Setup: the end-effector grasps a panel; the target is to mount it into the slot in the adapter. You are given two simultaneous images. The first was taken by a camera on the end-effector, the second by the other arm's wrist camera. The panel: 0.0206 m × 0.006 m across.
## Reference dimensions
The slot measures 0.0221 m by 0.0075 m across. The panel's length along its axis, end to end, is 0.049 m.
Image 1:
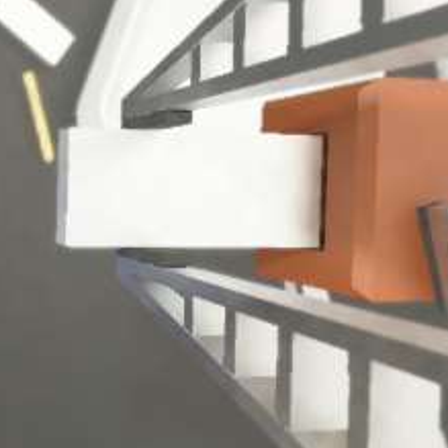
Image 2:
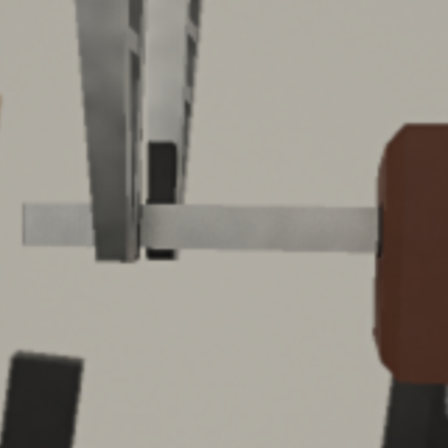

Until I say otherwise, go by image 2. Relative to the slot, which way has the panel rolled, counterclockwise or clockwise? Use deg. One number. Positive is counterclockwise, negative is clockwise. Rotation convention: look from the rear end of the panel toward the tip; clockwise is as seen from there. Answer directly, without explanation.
0
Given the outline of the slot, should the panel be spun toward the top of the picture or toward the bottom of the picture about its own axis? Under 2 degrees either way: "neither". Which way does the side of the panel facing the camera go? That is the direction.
neither
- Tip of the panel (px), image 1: [310, 191]
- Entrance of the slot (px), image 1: [312, 191]
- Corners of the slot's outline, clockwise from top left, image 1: [300, 134], [328, 131], [324, 251], [296, 247]
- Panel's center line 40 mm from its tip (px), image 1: [109, 187]
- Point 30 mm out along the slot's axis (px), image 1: [163, 188]
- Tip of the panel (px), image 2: [376, 232]
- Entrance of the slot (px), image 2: [379, 232]
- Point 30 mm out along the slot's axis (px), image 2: [172, 228]
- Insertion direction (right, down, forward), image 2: [0.99, 0.03, -0.15]
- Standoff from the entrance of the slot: 0.4 mm
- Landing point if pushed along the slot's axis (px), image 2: [379, 232]
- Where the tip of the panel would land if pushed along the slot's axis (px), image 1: [312, 191]
